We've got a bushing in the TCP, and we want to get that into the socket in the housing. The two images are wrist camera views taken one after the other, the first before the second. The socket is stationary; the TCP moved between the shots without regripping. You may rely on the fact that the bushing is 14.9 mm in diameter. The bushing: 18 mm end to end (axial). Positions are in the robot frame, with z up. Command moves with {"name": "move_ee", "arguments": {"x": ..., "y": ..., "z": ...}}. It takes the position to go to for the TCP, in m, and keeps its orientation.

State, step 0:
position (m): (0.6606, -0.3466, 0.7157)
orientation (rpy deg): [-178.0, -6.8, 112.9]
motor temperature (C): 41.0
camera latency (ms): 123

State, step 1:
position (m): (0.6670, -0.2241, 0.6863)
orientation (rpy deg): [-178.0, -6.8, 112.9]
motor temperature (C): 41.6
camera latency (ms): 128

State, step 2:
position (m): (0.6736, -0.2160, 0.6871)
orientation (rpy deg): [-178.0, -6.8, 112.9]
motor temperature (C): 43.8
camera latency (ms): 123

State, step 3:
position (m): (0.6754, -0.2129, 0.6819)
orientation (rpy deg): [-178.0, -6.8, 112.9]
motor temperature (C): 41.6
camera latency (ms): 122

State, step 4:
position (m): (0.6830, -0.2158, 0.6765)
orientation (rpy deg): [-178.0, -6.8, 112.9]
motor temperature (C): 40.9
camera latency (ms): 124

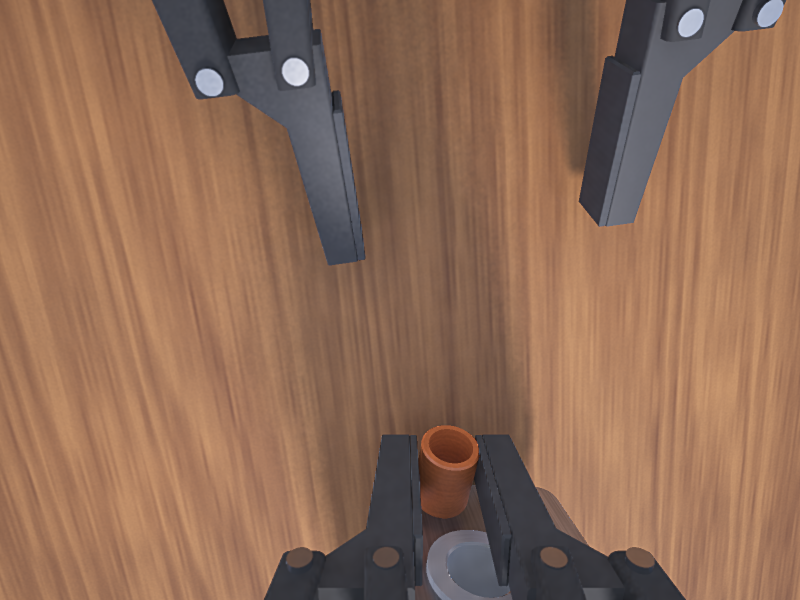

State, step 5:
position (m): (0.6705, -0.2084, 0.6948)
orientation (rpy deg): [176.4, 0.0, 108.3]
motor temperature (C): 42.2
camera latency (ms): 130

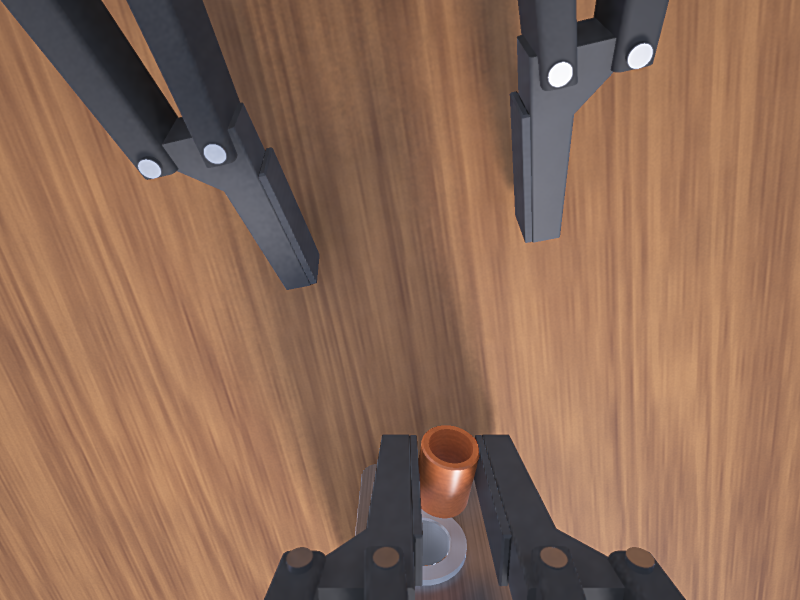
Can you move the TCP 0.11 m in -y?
{"name": "move_ee", "arguments": {"x": 0.6705, "y": -0.3184, "z": 0.6948}}
